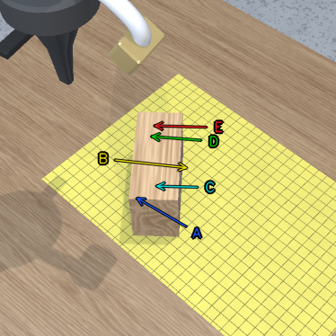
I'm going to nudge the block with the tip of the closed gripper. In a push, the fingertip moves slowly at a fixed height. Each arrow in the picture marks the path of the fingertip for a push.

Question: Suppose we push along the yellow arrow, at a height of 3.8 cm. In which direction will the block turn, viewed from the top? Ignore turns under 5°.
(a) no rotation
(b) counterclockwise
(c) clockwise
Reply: c
